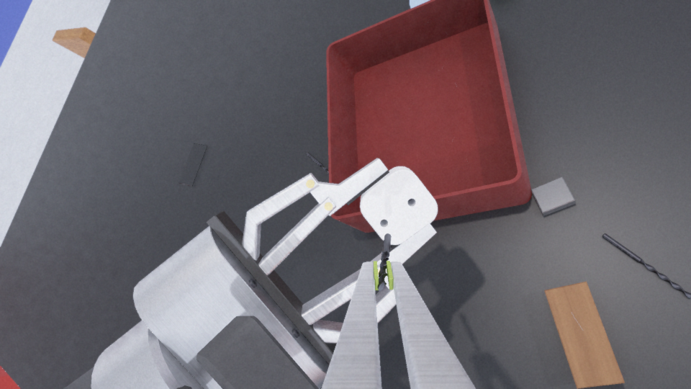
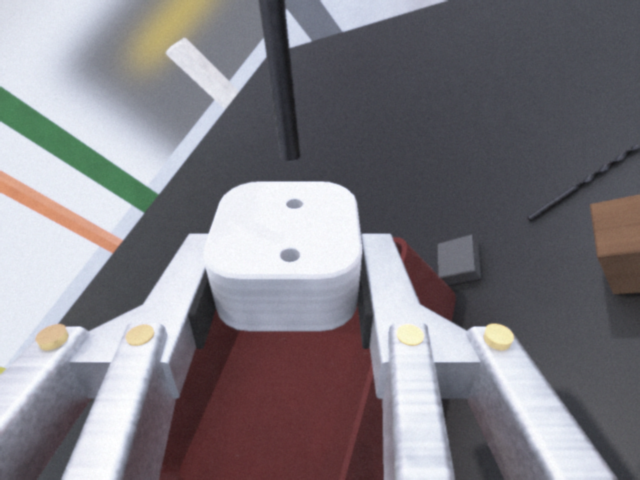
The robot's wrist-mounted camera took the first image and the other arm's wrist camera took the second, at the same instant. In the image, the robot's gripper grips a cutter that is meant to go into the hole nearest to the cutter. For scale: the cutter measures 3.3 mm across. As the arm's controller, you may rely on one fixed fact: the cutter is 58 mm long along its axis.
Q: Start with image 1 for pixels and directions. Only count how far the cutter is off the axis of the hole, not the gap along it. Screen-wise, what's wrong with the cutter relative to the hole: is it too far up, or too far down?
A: It's too far down on the screen.
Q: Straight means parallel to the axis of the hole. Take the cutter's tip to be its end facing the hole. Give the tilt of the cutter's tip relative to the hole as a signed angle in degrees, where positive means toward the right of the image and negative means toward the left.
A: +5°
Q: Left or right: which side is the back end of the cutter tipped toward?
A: Left
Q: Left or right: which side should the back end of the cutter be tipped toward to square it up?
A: Right
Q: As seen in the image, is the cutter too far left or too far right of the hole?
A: Too far right
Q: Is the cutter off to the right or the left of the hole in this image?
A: The right
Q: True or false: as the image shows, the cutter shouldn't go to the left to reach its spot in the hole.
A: False
